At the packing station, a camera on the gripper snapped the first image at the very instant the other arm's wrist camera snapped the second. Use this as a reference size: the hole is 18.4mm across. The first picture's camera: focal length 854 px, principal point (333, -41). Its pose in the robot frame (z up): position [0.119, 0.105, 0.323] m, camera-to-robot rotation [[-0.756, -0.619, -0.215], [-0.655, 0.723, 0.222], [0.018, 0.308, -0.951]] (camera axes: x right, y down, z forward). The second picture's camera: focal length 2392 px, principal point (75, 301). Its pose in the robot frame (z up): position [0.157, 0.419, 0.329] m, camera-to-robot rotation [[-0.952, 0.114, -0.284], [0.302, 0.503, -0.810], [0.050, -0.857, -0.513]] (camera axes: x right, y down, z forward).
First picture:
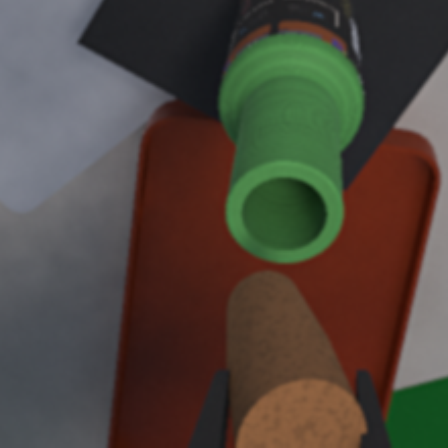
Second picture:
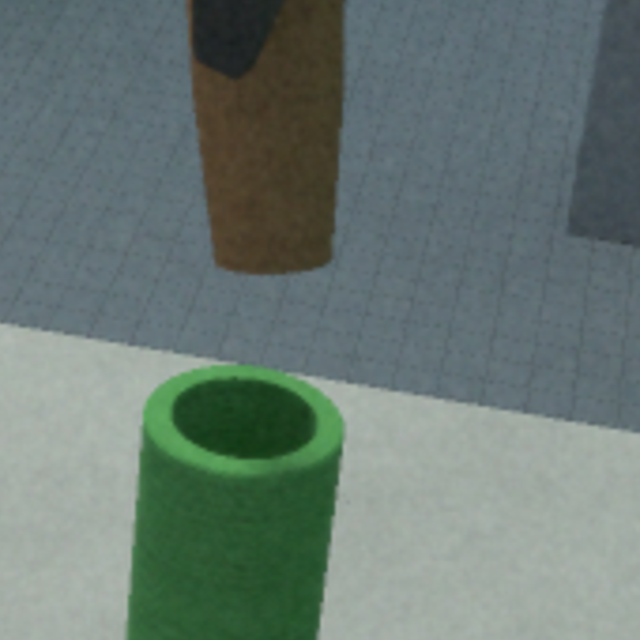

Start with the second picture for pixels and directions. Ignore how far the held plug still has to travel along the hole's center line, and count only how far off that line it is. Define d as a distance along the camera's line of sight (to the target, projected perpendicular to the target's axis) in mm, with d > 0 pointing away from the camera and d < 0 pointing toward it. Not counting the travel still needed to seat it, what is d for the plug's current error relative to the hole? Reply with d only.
-4

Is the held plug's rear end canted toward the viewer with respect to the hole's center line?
no

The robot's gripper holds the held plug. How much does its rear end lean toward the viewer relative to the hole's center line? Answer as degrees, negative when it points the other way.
-15.9

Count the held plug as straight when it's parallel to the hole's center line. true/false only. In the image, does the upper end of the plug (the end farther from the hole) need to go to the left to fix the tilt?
false

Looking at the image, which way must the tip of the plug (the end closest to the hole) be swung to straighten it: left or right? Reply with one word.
left
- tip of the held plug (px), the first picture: (264, 307)
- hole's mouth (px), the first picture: (284, 214)
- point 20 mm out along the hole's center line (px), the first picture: (280, 276)
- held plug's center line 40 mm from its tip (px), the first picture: (301, 439)
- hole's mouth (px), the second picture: (244, 417)
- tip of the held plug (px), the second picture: (273, 260)
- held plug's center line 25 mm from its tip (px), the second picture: (266, 48)
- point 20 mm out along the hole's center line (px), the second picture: (258, 278)
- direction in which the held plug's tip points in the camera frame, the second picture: [0.05, 0.97, 0.25]
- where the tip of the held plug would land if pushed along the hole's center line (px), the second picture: (254, 436)
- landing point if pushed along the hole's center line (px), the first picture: (271, 226)
